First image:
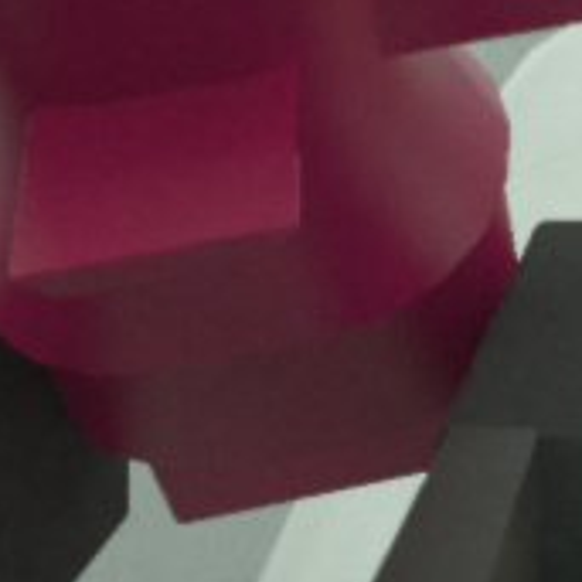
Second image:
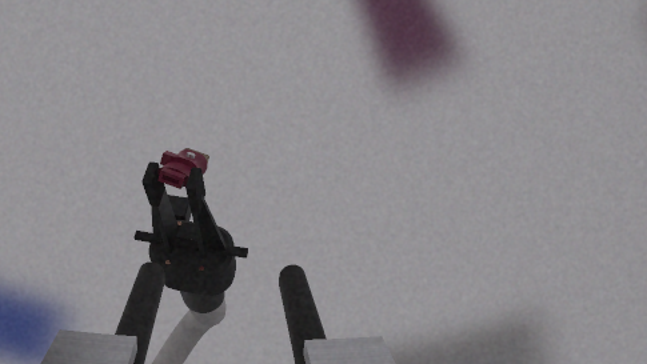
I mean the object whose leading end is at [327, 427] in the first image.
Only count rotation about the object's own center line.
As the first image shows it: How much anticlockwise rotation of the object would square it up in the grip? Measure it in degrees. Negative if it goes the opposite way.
-13

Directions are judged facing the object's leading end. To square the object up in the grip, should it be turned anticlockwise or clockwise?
Anticlockwise

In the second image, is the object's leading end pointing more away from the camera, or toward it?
Toward
